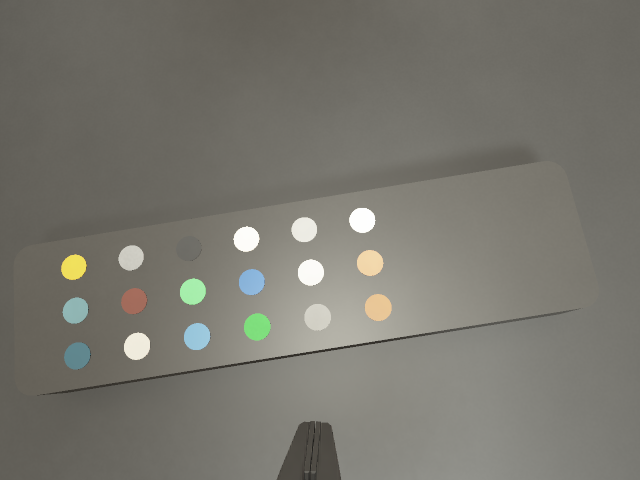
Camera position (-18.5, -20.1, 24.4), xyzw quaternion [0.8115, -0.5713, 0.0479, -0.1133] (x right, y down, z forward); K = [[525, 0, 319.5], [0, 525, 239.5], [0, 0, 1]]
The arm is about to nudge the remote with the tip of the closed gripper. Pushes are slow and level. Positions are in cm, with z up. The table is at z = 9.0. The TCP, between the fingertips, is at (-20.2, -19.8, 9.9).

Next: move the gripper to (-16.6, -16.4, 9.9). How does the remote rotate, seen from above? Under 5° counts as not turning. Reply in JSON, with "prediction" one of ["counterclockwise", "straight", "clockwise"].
{"prediction": "clockwise"}

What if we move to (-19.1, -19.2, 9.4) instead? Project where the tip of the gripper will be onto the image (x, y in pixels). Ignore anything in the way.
(309, 378)

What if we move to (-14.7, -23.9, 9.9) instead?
(525, 284)

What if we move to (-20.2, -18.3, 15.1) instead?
(211, 427)

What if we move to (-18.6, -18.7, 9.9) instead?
(296, 352)
